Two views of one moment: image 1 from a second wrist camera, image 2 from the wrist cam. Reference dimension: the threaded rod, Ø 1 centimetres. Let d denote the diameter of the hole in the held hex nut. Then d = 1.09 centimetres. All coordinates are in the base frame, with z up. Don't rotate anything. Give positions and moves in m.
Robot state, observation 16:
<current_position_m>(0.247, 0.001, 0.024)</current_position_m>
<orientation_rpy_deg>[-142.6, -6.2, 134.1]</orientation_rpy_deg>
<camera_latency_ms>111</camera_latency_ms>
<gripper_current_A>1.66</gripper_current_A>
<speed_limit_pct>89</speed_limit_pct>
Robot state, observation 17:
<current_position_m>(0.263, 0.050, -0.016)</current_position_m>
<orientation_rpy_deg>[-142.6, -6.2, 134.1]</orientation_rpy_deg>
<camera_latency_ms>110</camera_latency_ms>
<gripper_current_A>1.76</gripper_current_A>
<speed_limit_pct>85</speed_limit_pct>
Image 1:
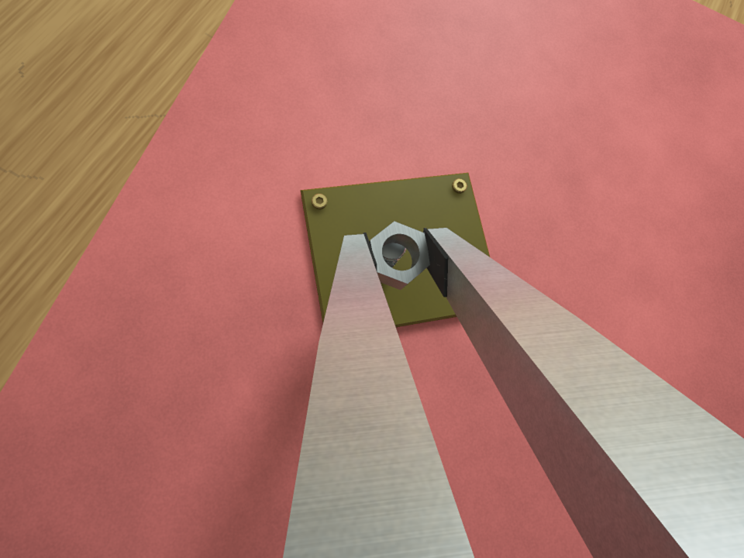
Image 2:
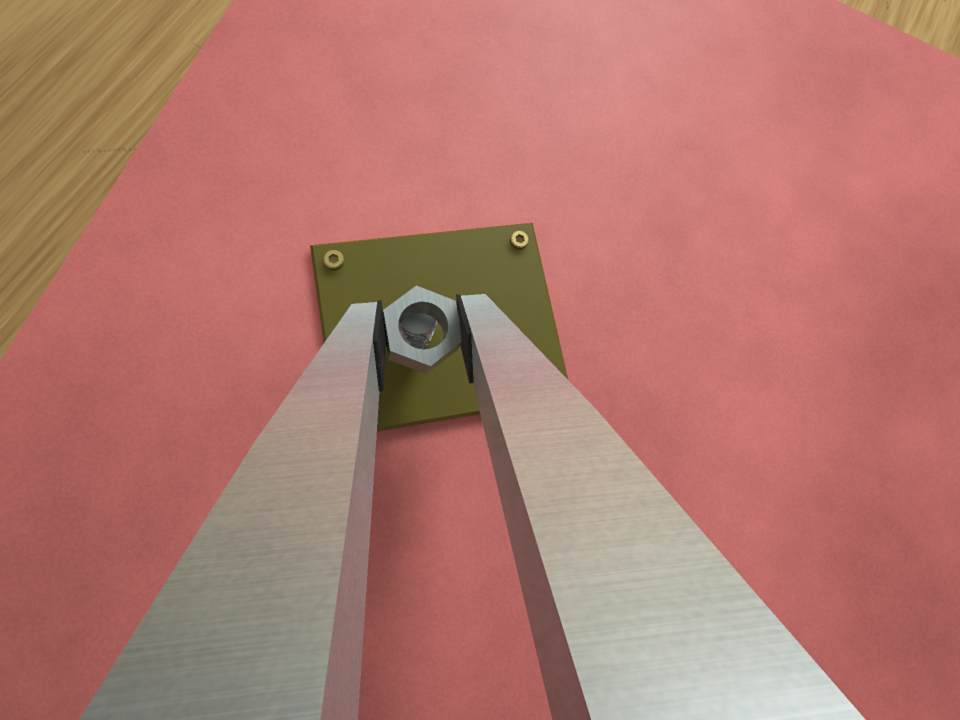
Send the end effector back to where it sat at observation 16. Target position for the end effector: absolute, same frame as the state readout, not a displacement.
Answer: (0.247, 0.001, 0.024)
